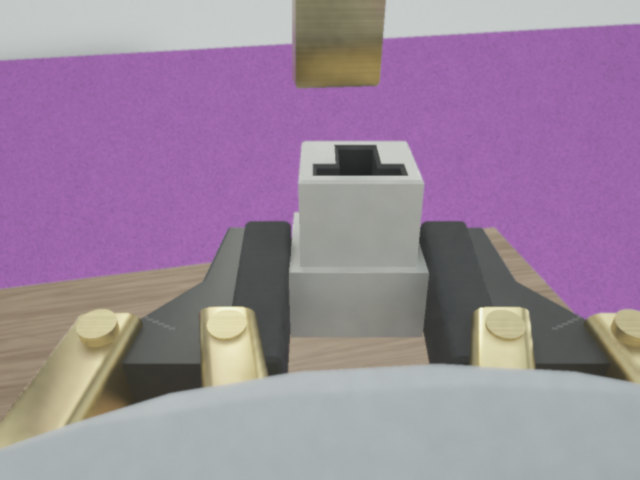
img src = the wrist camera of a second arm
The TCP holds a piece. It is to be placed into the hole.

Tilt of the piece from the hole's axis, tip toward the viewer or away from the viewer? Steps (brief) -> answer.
If it were straight, the piece would be seen about 78° from end-on
It's seen about 75° from end-on
Its back end leans 78 - 75 = 3° toward the viewer, so its tip points away from the viewer
Answer: Away

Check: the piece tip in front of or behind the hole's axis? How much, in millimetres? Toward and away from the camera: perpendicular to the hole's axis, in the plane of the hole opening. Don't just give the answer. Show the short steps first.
Tip at x=329, y=76, hole at x=357, y=159
Gap along the axis ≈ 10.6 mm
Pushed straight in, it lands at x=328, y=149
Its miss has a component of 8.8 px away from the viewer
Scale that way ≈ 2.36 px/mm
Offset = 8.8 / 2.36 = 3.7 mm
Answer: 3.7 mm behind

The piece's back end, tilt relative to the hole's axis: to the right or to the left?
Right

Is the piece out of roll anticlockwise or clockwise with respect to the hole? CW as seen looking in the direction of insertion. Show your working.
Across its tip, its midline runs from x=291, y=77 to x=366, y=75
Matched to the hole, that would run from x=290, y=75 to x=367, y=77
So it's rolled about 11° anticlockwise
Answer: Anticlockwise
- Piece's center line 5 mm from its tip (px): x=330, y=39
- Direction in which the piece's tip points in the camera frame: [-0.02, 0.86, 0.51]
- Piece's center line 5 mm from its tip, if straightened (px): x=329, y=38
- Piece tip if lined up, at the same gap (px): x=360, y=83
